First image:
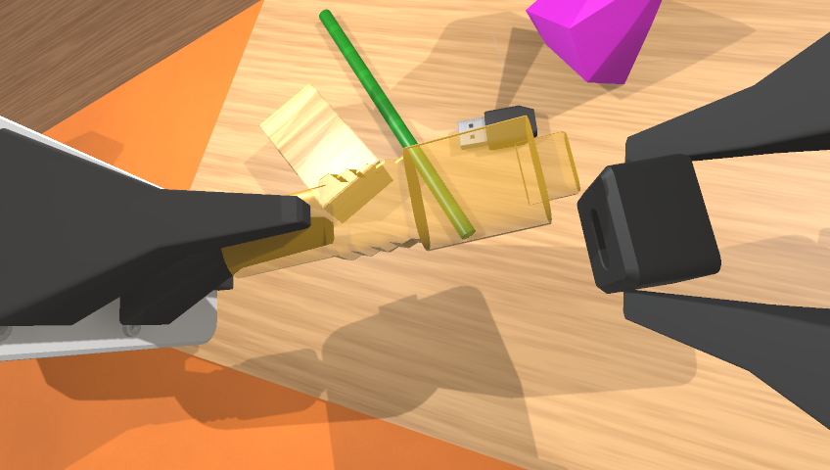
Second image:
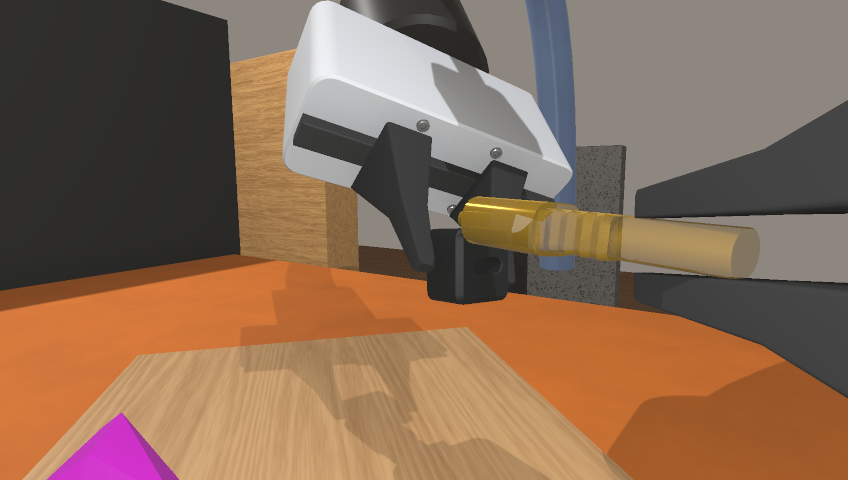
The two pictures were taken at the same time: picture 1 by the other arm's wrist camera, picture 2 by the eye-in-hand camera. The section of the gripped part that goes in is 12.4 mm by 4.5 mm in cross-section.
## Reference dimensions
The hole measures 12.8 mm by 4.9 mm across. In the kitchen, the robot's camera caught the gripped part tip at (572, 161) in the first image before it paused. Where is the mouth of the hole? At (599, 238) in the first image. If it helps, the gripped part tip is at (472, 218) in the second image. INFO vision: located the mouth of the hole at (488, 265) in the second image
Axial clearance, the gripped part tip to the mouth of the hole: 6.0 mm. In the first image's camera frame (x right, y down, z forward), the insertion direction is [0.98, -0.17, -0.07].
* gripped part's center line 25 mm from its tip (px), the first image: (441, 193)
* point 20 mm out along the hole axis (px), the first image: (504, 254)
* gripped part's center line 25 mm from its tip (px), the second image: (541, 227)
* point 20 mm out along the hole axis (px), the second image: (537, 268)
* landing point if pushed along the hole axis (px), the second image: (458, 219)
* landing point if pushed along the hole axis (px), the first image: (604, 155)
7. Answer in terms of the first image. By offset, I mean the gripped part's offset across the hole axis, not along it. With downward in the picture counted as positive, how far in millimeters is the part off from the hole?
-15.9 mm
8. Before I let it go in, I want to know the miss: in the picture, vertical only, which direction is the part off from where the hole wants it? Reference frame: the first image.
Up
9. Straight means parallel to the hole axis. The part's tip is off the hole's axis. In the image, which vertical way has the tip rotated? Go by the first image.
Up
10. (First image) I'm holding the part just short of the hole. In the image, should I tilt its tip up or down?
Down
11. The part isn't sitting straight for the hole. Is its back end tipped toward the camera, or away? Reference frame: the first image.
Away
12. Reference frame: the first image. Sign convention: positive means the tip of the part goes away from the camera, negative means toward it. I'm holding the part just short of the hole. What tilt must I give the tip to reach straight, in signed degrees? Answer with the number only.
7
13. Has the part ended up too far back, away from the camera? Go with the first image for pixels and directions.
No
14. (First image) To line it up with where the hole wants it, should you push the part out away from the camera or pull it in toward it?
Push out
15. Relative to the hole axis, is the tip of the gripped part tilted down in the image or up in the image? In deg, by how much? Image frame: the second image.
up, 7°
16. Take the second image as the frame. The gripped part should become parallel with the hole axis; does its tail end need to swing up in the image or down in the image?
up
